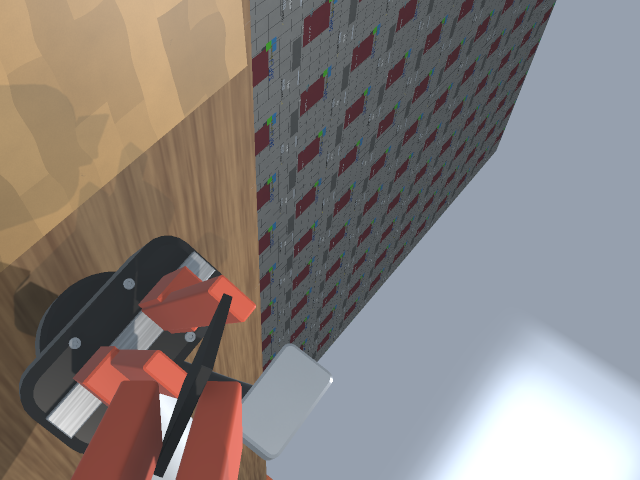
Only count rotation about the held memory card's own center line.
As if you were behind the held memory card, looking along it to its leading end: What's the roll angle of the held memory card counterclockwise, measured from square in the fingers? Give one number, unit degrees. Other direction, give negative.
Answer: -24
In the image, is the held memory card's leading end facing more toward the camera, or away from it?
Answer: Away
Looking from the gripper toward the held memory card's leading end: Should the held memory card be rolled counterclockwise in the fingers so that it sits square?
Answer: Yes
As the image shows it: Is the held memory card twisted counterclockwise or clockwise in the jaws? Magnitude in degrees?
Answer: Clockwise, 24°
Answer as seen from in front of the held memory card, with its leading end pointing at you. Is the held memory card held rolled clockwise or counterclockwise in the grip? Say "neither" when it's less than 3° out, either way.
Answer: Counterclockwise
